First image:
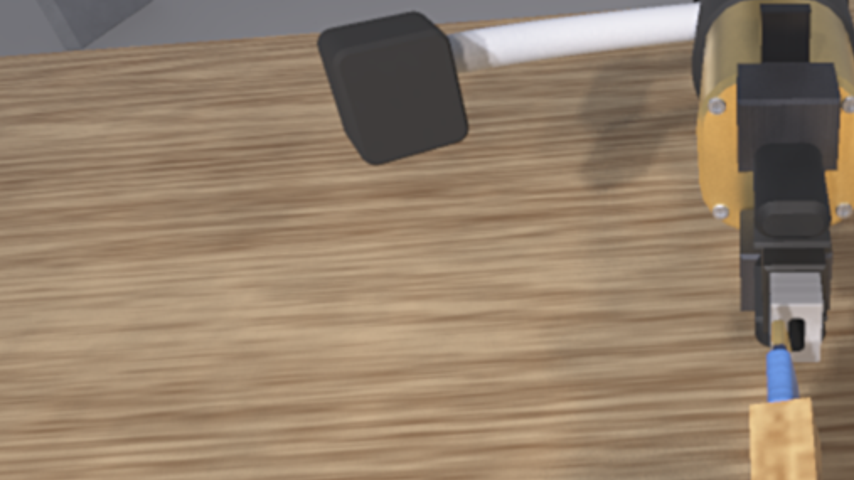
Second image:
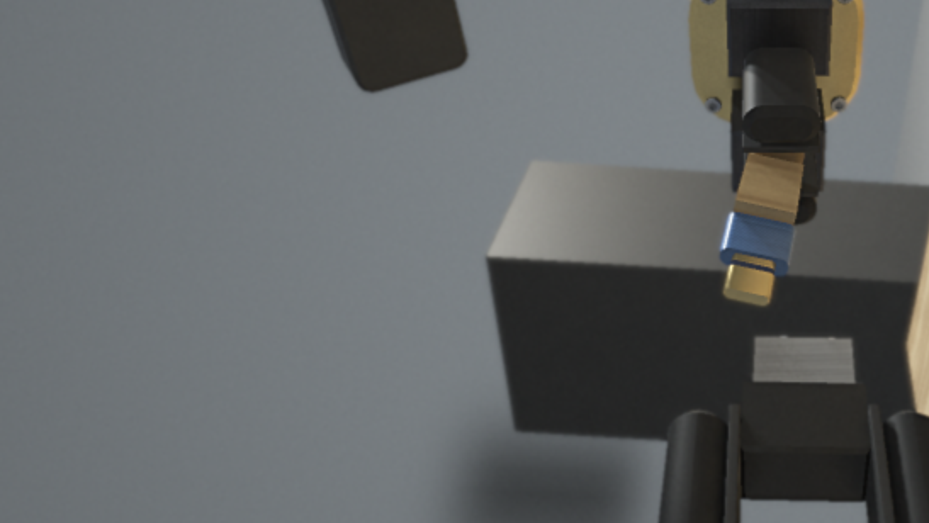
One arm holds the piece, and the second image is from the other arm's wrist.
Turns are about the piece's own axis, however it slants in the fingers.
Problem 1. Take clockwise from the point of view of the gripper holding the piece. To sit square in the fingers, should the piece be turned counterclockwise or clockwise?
clockwise
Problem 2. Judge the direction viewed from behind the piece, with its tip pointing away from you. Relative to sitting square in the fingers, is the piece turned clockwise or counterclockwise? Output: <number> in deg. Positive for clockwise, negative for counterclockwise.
-10
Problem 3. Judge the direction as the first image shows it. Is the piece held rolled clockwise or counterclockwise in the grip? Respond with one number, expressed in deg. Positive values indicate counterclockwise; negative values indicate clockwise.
10
